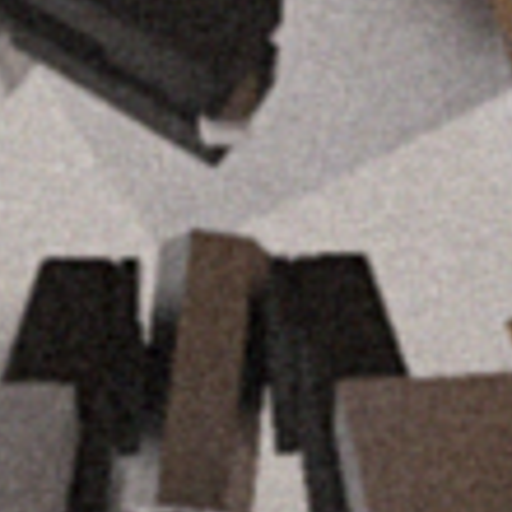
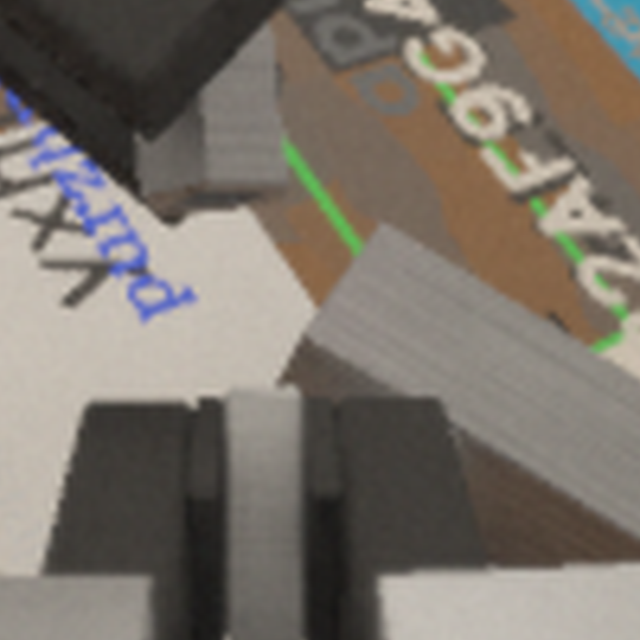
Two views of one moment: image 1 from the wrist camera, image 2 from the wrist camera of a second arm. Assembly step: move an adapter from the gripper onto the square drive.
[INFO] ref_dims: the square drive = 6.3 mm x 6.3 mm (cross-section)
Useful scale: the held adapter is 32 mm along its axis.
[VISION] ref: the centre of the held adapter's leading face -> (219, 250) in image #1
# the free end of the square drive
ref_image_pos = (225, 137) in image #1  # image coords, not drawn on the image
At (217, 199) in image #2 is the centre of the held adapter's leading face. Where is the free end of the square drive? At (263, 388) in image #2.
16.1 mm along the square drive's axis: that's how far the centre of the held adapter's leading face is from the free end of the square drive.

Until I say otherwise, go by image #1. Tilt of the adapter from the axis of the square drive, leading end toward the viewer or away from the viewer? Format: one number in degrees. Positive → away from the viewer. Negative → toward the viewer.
5

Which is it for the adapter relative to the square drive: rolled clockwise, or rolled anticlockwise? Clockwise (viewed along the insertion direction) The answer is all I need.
anticlockwise

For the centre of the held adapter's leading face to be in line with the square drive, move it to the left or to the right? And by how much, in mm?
left, 0.2 mm

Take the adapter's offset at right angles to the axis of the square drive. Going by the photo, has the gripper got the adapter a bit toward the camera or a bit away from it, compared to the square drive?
A bit toward the camera, 3.8 mm.

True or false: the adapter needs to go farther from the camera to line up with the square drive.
True

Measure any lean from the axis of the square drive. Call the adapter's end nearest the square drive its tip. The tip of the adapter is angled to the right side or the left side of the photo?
It is angled to the right side.

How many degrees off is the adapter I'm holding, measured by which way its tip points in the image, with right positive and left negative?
2°
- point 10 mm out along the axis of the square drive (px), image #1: (220, 211)
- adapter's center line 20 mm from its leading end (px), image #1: (199, 414)
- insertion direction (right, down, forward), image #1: [0.08, -0.86, 0.50]
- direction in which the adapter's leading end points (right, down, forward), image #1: [0.12, -0.81, 0.57]
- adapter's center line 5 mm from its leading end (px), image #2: (212, 143)
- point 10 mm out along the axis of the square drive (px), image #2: (262, 270)
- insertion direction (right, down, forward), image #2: [0.01, 0.95, -0.30]
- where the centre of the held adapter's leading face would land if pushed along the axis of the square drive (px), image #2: (218, 388)
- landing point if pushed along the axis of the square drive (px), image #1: (227, 125)

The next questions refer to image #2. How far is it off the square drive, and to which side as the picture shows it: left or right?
3.8 mm to the left

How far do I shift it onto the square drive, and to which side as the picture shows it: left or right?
3.8 mm to the right
